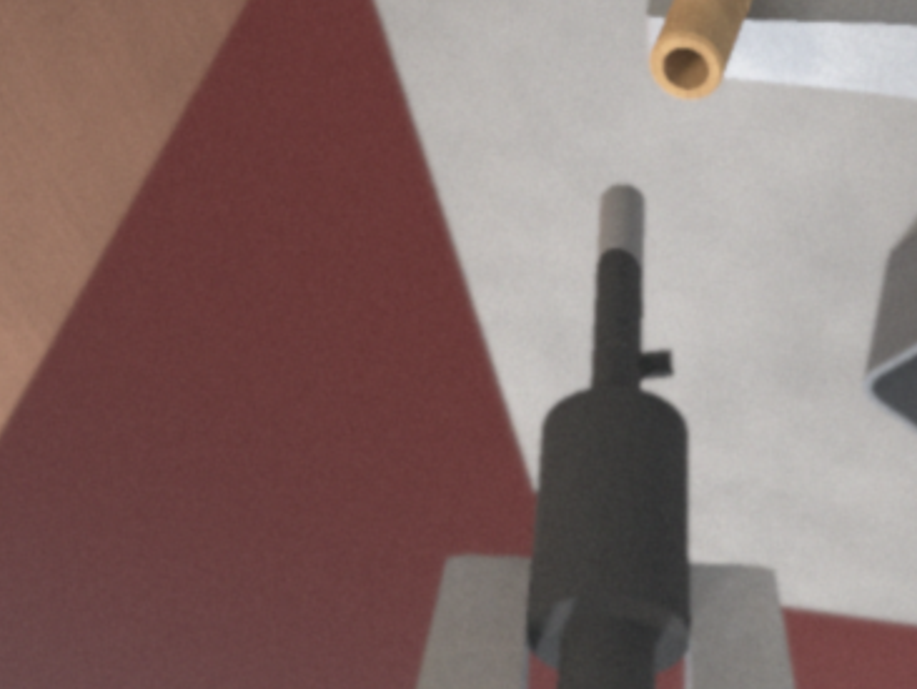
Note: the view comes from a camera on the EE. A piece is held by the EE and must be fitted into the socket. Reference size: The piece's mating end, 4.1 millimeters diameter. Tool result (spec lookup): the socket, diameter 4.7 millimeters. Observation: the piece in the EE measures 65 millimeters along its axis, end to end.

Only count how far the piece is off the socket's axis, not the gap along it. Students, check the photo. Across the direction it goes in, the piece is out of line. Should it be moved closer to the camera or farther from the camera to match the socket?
Closer

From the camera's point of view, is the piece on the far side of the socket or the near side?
The far side

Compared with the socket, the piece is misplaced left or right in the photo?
Left

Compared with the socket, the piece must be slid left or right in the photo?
Right

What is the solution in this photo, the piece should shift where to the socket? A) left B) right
B

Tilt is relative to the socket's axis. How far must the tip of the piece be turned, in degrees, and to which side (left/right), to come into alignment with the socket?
13.5 degrees, right

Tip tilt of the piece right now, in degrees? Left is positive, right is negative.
+13.5°
